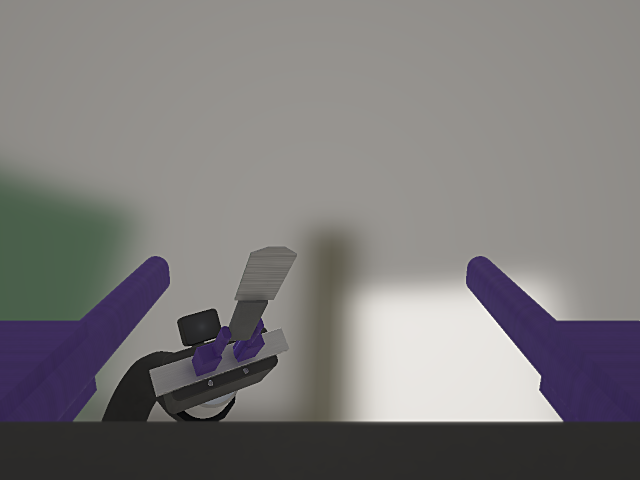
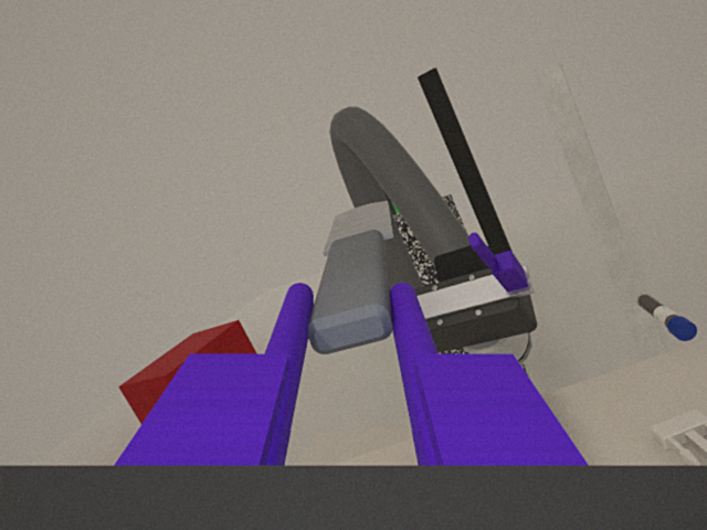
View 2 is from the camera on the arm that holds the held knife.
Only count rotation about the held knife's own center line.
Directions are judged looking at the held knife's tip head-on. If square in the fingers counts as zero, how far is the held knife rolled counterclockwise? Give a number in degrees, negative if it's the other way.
-17

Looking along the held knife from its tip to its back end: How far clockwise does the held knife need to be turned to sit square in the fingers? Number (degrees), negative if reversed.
-17
